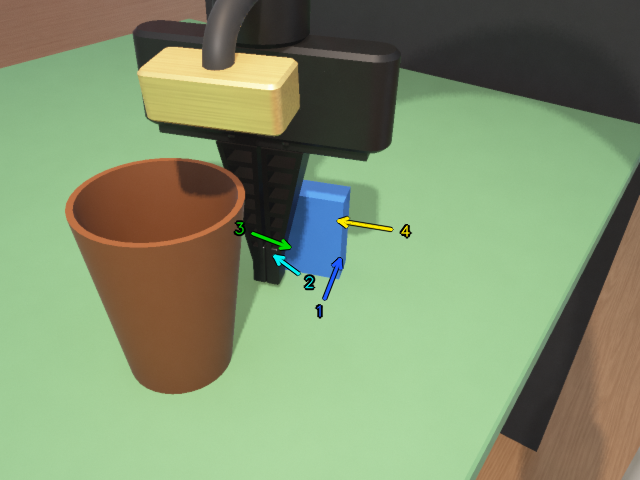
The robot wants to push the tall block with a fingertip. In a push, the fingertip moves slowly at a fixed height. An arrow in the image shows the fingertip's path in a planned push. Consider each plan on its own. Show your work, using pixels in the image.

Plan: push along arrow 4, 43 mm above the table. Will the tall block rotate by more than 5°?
Center of mass: [310, 228]
Path: [391, 229] to [339, 220]
The line of the push goes through the center of mass.
That leaves almost no lever to turn it.
Answer: No.

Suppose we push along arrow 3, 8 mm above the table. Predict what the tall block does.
Center of mass: [310, 228]
Path: [252, 233] to [289, 247]
Looking along the push, its line passes 1 mm left of the center of mass.
That leaves almost no lever to turn it.
Answer: It slides along with almost no turn.
